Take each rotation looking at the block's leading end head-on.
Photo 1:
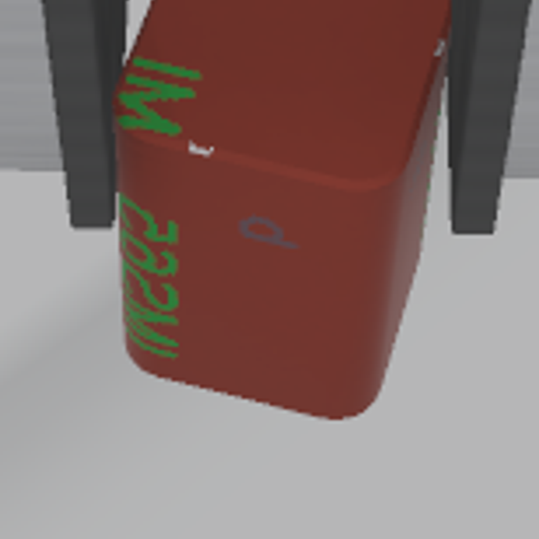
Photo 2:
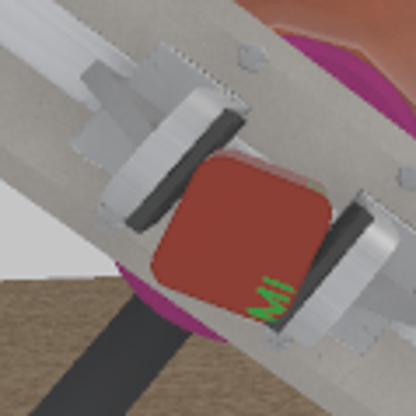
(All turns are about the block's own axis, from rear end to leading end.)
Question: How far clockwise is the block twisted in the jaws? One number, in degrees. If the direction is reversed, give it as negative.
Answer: -15
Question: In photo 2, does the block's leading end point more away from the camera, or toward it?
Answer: toward
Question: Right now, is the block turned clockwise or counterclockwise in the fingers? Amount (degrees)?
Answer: counterclockwise, 15°
